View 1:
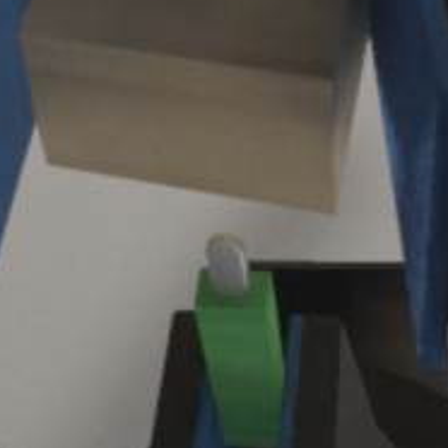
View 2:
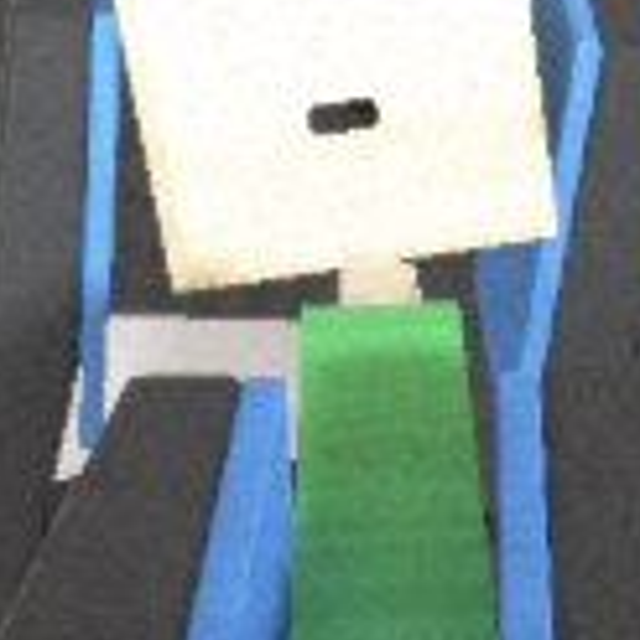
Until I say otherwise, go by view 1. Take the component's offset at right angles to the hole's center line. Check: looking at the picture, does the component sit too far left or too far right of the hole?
Too far left
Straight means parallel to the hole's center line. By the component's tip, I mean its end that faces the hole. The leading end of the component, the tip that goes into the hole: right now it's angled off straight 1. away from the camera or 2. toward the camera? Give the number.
2
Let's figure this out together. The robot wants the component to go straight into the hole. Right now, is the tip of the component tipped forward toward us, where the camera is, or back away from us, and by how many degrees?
Forward toward us, 2 degrees.
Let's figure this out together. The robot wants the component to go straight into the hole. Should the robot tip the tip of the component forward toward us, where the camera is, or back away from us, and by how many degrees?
Back away from us, 2 degrees.
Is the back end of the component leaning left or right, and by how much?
Right, 2°
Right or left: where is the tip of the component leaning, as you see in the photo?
left
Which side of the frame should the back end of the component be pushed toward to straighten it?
Left
